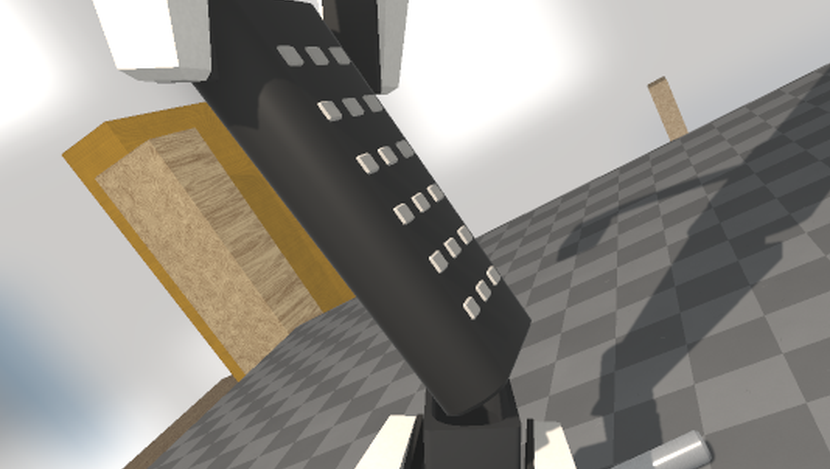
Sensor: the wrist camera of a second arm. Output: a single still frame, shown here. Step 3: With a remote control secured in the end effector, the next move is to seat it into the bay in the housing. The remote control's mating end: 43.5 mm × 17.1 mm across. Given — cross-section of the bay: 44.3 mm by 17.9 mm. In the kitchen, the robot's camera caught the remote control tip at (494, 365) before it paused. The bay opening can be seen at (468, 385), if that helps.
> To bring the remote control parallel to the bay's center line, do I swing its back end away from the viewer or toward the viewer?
Toward
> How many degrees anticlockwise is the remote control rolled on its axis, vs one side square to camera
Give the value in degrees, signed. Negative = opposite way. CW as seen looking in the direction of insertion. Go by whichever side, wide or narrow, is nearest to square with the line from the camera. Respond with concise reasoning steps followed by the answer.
Across its tip, its midline runs from (470, 379) to (519, 351)
Square to the camera, that would run from (469, 384) to (519, 347)
So it's rolled about 26° clockwise
Final answer: -26
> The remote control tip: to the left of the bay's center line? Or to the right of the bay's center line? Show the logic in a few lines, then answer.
Tip at (494, 365), bay at (468, 385)
Gap along the axis ≈ 6.4 mm
Pushed straight in, it lands at (494, 390)
Its miss has a component of 26.2 px to the right
Scale that way ≈ 4.06 px/mm
Offset = 26.2 / 4.06 = 6.5 mm
Final answer: Right
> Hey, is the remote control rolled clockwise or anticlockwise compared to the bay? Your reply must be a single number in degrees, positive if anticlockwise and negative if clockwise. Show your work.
Across its tip, its midline runs from (470, 379) to (519, 351)
Matched to the bay, that would run from (469, 383) to (520, 348)
So it's rolled about 19° clockwise
Final answer: -19
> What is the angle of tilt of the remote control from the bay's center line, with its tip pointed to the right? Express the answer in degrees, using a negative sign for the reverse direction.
35
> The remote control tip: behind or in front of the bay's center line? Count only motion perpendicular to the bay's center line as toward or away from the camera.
In front
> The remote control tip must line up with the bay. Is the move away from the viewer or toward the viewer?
Away
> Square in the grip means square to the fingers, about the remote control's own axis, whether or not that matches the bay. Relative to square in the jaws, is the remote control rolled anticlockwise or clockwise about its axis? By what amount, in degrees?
Anticlockwise, 9 deg
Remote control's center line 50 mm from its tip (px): (366, 189)
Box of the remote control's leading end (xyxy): [454, 325, 529, 415]
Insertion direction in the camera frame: [-0.01, 0.95, 0.32]
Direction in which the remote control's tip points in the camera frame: [0.56, 0.79, 0.24]
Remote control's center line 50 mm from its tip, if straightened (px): (495, 149)
